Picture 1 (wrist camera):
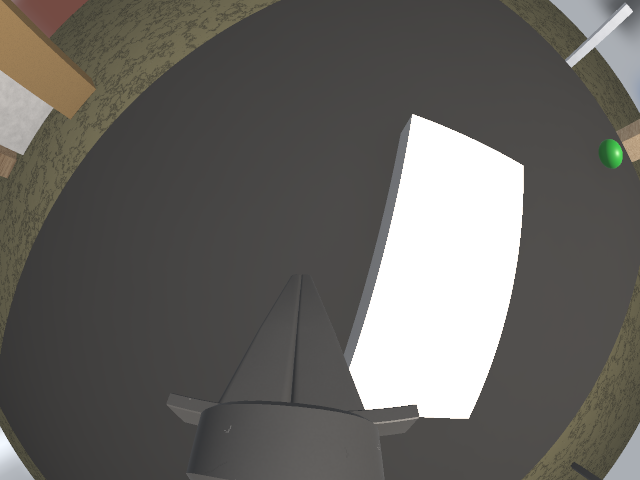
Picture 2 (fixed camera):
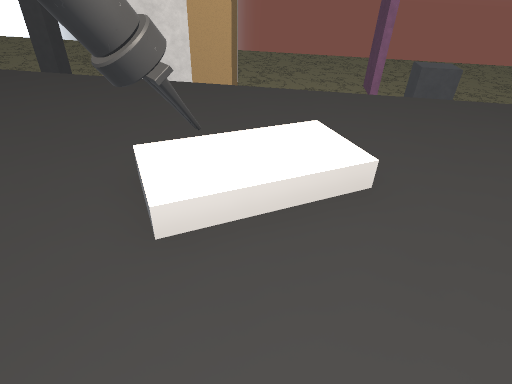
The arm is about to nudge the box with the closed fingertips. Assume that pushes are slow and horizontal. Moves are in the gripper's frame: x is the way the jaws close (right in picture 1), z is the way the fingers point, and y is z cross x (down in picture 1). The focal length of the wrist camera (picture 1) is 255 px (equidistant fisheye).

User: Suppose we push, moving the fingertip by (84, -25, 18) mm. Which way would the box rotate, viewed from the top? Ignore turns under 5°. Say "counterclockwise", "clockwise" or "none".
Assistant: clockwise

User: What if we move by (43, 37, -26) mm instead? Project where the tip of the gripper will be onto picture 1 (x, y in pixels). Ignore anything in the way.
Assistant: (369, 347)
